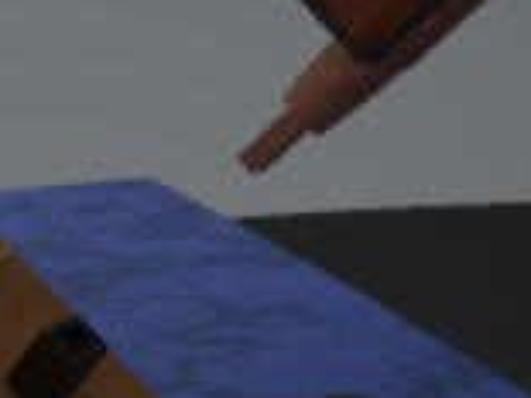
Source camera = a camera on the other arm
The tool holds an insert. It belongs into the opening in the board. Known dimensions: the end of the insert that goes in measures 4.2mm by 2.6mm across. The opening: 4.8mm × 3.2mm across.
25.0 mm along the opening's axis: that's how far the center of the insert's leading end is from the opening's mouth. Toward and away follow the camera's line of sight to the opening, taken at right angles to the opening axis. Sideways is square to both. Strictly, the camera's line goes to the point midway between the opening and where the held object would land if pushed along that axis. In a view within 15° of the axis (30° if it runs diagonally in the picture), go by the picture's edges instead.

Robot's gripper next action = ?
Tilt the insert's rear end 7° to the left, pivoting on its tip. Move the insert 3 mm to the left and 13 mm toward the viewer. Then guide it straight in.

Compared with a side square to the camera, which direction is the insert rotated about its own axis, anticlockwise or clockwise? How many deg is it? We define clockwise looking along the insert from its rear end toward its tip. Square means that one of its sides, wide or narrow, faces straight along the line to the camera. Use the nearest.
Hard to tell from this view: probably between 42° clockwise and 2° clockwise. I'd look again from closer, or from another side.
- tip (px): [250, 165]
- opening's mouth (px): [78, 337]
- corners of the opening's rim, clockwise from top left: [57, 333], [79, 322], [97, 341], [76, 352]
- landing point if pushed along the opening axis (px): [133, 309]
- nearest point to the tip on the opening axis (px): [201, 178]
